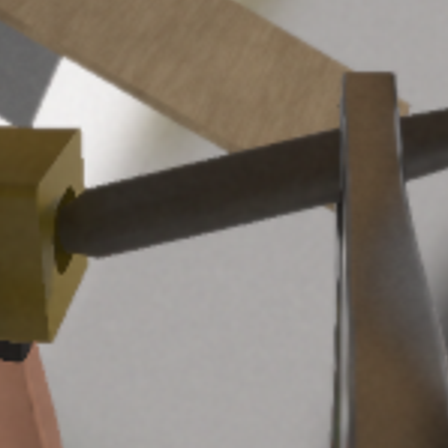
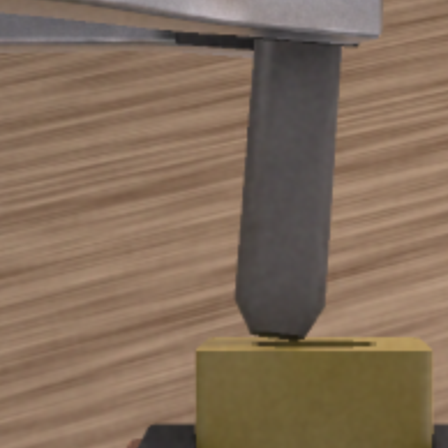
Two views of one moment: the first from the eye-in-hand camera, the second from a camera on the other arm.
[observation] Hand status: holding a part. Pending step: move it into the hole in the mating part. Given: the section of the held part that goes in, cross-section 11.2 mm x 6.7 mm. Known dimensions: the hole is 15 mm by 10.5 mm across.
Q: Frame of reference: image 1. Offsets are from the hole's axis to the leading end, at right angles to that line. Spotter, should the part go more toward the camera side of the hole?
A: No
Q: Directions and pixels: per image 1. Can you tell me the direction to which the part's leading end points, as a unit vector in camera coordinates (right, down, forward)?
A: [-0.97, 0.24, 0.00]
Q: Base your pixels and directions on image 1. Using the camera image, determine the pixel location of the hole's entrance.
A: x=66, y=229
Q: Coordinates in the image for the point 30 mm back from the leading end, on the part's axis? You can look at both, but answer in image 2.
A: x=294, y=98
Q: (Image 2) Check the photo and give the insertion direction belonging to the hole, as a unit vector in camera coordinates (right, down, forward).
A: [0.00, 1.00, 0.03]
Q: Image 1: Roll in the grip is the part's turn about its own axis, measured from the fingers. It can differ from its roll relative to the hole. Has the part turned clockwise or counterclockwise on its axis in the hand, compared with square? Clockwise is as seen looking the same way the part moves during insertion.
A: clockwise
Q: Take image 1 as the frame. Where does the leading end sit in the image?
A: x=64, y=229
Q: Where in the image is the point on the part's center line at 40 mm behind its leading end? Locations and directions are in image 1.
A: x=362, y=158
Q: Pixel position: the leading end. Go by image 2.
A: x=277, y=335
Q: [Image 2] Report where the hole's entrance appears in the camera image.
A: x=314, y=343
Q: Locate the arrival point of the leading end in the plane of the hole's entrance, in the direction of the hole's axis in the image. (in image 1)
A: x=57, y=229
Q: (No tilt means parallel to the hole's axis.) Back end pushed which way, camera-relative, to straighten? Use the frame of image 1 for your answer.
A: Away from the camera.
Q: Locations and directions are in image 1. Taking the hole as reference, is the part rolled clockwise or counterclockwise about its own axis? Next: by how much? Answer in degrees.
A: counterclockwise, 17.3 degrees
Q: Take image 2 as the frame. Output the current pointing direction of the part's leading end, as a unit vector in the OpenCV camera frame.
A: [-0.07, 0.98, -0.21]
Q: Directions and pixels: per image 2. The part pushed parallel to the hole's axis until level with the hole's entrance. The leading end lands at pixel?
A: x=277, y=342
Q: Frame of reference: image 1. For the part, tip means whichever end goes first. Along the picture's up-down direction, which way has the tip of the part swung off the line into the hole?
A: Downward
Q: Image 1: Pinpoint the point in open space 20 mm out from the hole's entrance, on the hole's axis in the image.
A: x=212, y=233
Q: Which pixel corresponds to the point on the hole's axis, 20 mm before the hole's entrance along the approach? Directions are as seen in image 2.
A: x=314, y=175
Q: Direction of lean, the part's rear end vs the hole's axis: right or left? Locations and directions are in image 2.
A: right
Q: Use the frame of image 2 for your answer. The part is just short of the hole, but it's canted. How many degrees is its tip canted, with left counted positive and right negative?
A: +3.9°
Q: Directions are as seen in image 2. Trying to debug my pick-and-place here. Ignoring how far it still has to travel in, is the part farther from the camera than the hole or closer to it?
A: Farther
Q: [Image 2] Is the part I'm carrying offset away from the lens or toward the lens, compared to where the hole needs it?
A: It's offset away from the lens.
